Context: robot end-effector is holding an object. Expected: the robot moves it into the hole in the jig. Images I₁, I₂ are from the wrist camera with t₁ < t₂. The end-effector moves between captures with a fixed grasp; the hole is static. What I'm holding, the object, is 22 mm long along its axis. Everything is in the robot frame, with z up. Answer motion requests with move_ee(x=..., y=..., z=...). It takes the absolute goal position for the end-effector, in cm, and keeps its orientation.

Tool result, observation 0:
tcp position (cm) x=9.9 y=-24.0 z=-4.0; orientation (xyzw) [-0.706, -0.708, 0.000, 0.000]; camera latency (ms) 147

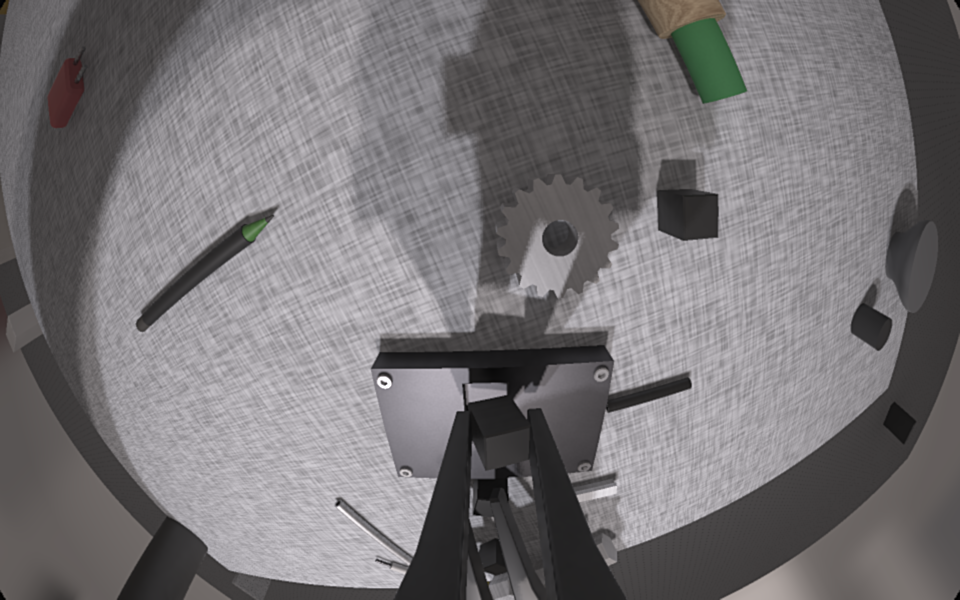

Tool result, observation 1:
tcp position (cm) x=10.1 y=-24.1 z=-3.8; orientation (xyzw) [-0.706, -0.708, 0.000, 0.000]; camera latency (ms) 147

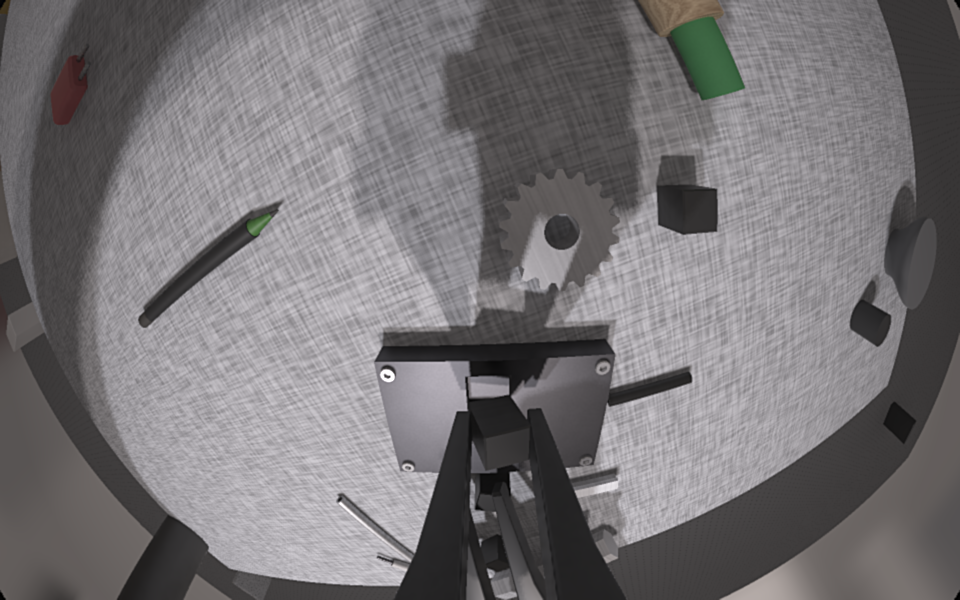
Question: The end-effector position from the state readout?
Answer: x=10.1 y=-24.1 z=-3.8
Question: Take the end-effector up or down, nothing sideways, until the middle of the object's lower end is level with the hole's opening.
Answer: move_ee(x=10.1, y=-24.1, z=-5.1)
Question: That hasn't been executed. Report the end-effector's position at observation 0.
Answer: x=9.9 y=-24.0 z=-4.0
